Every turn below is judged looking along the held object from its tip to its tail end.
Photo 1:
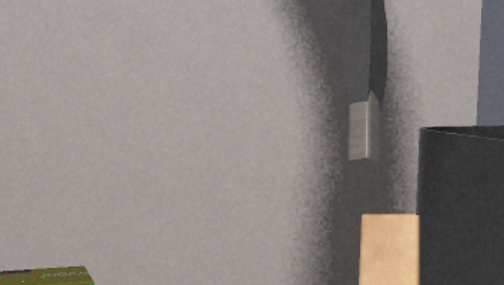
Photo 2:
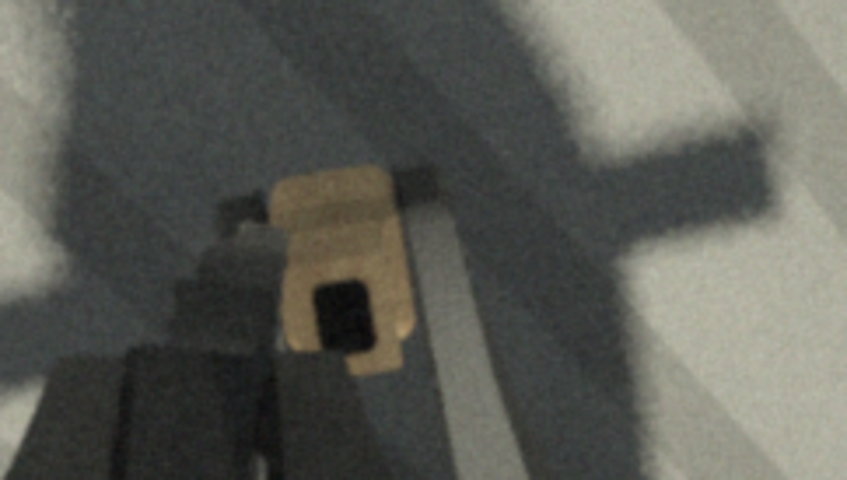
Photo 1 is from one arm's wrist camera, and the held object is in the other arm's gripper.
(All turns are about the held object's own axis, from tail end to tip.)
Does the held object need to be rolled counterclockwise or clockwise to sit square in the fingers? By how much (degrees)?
clockwise, 7.5°
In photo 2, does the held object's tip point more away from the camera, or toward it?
away
